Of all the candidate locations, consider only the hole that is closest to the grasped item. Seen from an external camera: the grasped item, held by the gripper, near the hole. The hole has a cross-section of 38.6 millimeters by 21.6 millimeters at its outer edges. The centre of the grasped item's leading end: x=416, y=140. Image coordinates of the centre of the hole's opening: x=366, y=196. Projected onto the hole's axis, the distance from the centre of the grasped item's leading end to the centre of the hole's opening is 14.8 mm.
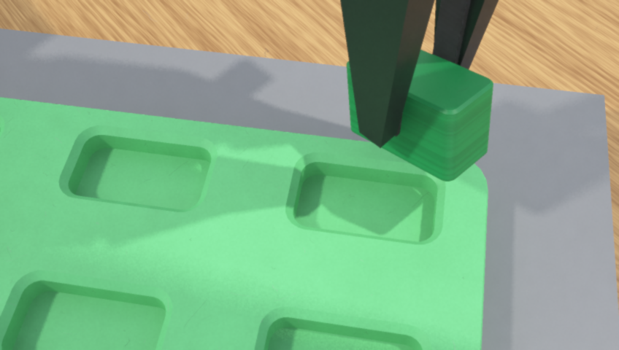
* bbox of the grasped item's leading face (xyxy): [350, 103, 487, 183]
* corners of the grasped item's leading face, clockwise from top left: x=350, y=130, x=389, y=103, x=487, y=151, x=448, y=183
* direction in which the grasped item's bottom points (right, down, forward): [0.09, 0.74, 0.66]
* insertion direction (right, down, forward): [0.02, 0.55, 0.83]
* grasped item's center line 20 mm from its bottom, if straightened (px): x=425, y=91
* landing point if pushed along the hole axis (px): x=411, y=171
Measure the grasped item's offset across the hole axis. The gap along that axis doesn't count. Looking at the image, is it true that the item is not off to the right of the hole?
No
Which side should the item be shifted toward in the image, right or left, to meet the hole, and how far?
Left, 11.7 mm
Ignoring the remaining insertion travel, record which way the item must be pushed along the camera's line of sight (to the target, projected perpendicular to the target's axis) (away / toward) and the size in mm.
Toward, 10.0 mm
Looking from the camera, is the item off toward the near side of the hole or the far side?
Far side
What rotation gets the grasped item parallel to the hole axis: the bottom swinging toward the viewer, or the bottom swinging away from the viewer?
away
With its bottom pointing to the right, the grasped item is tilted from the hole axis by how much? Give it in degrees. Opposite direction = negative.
6
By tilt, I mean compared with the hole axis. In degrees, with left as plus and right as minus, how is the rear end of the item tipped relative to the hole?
+6°
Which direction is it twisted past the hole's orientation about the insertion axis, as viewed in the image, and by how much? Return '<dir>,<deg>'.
clockwise,35
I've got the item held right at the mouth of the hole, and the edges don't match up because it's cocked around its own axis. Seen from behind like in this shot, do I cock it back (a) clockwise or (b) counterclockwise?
b
